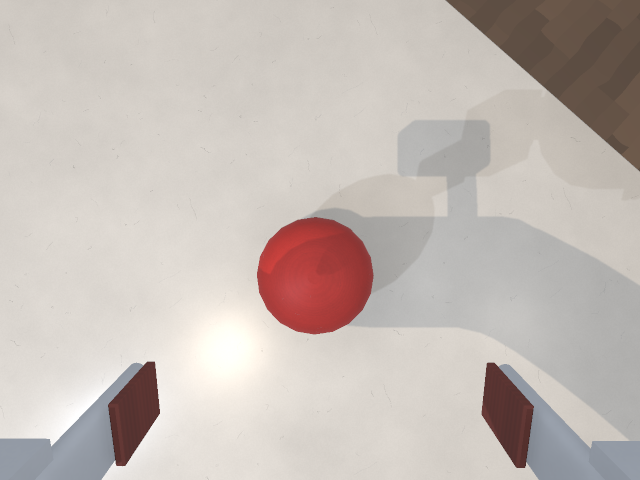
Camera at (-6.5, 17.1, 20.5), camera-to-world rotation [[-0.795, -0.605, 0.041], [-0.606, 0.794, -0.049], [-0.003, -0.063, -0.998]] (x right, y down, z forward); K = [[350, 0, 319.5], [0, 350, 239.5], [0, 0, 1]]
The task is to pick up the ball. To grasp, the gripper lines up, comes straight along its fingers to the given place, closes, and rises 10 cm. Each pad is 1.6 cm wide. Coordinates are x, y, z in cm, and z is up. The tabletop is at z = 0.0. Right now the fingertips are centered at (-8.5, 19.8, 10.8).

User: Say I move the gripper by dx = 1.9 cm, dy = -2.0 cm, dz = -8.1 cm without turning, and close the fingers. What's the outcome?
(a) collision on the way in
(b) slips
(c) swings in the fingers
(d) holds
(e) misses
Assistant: d

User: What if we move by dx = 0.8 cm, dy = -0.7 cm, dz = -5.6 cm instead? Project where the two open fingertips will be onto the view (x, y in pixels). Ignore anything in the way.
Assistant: (212, 316) and (416, 317)

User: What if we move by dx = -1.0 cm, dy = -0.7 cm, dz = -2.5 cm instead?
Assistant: (228, 362) and (486, 363)

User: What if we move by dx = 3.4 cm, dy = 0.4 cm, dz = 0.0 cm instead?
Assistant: (53, 323) and (374, 324)

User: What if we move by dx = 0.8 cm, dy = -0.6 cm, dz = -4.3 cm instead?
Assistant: (202, 323) and (424, 324)

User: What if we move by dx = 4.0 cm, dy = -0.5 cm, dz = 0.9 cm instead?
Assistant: (31, 285) and (382, 286)

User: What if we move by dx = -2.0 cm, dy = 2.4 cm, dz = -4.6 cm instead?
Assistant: (214, 425) and (436, 426)

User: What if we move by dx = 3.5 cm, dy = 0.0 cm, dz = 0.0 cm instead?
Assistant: (59, 307) and (379, 308)

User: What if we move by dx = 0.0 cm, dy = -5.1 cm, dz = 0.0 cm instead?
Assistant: (274, 237) and (590, 238)
